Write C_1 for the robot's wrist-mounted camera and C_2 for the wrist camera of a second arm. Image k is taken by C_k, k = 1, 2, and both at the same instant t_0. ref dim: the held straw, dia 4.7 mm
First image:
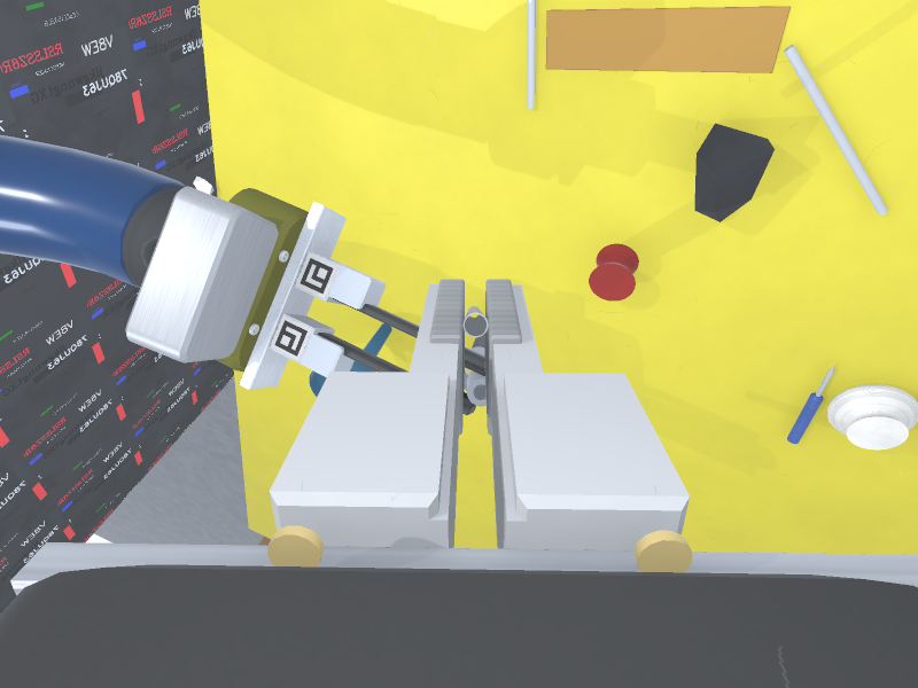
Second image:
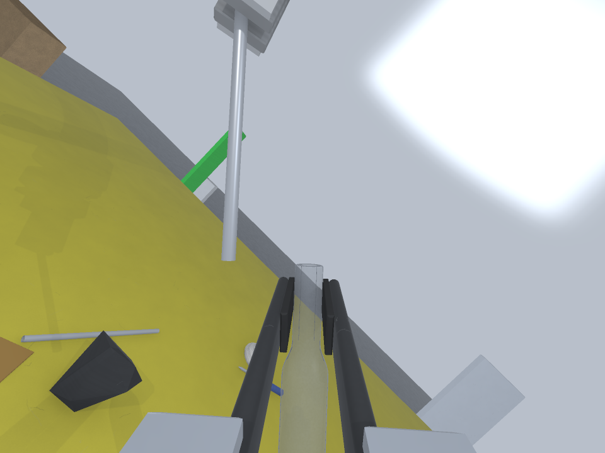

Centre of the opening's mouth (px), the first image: (481,392)
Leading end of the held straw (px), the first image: (473,312)
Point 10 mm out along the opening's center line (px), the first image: (481,396)
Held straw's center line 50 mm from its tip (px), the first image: (474,315)
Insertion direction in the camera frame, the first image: [0.02, -0.08, 1.00]
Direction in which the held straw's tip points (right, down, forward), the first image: [0.02, -0.08, 1.00]
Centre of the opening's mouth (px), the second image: (309,265)
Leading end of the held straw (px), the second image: (228,260)
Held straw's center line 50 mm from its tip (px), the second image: (236,119)
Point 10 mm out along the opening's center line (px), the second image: (310,240)
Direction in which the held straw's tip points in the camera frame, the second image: [-0.04, 1.00, -0.04]
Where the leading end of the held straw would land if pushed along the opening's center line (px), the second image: (228,266)
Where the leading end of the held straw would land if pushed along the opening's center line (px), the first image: (473,312)
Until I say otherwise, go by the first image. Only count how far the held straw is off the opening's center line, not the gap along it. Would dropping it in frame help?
Yes
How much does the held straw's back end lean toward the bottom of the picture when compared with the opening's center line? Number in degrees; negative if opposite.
0
